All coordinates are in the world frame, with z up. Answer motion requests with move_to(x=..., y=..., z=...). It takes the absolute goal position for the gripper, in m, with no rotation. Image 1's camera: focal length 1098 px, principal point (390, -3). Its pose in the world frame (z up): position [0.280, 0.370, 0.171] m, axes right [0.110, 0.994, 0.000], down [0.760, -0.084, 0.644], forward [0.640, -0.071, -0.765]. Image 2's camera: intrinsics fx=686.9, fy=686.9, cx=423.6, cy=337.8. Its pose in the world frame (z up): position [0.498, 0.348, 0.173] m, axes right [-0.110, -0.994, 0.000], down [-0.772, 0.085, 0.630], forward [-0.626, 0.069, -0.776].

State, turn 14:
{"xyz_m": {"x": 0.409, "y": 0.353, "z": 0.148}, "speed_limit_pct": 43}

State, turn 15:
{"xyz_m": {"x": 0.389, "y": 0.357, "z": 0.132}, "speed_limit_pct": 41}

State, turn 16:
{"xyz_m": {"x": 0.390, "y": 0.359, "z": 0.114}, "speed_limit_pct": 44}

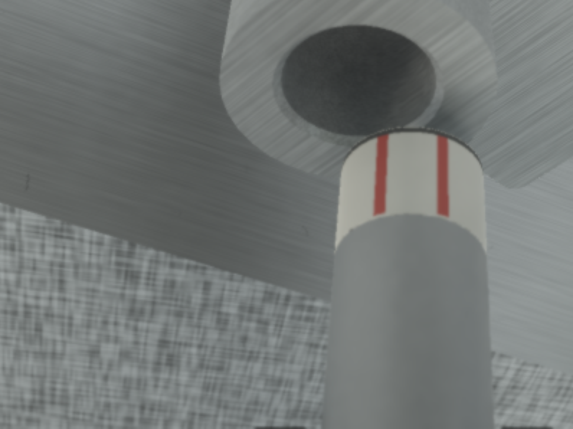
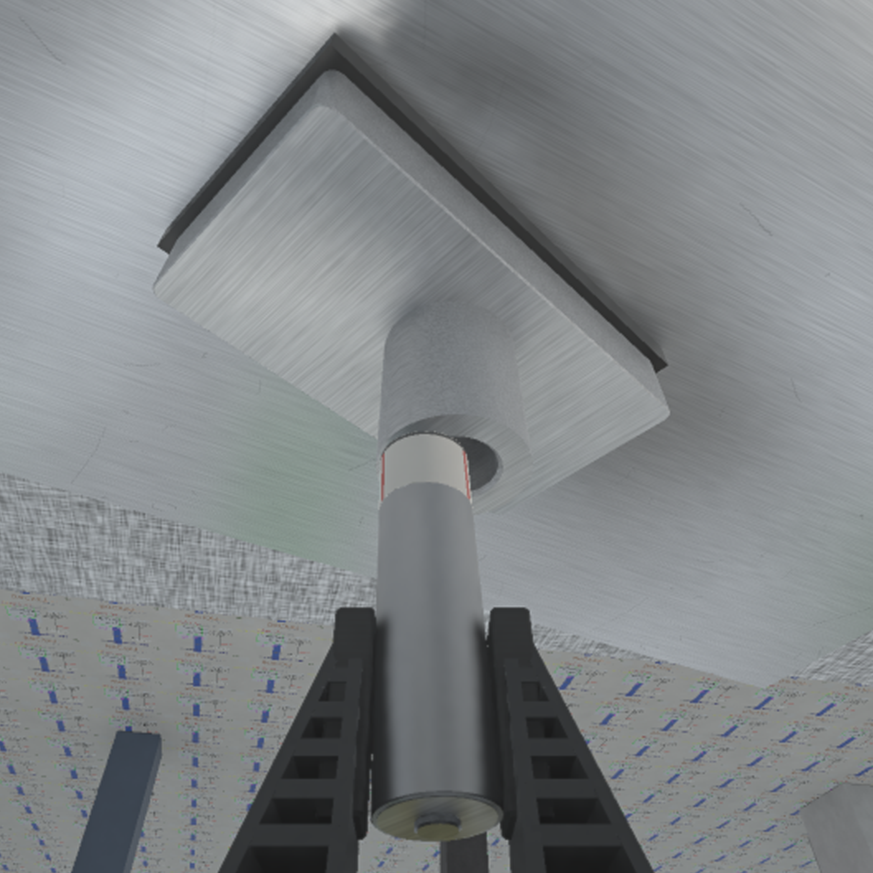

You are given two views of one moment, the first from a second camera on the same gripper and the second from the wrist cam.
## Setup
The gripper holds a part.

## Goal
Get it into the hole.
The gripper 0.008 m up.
move_to(x=0.390, y=0.359, z=0.122)
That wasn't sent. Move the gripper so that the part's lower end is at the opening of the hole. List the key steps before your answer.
Now at {"x": 0.390, "y": 0.359, "z": 0.114}
Move by {"x": -0.010, "y": -0.006, "z": -0.006}
x: 0.390 - 0.010 = 0.380
y: 0.359 - 0.006 = 0.353
z: 0.114 - 0.006 = 0.108
Answer: move_to(x=0.380, y=0.353, z=0.108)
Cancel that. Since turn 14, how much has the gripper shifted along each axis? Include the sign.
{"x": -0.019, "y": 0.006, "z": -0.034}
